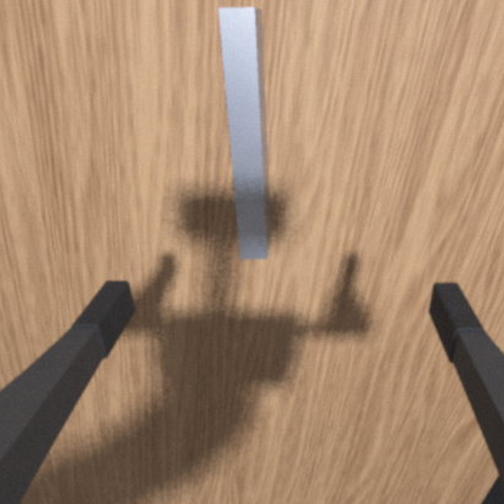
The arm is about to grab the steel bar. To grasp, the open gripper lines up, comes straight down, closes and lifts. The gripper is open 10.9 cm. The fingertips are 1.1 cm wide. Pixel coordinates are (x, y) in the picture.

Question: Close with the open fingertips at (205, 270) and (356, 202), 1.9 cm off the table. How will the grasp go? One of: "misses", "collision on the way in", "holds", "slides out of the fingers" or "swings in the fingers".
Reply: swings in the fingers
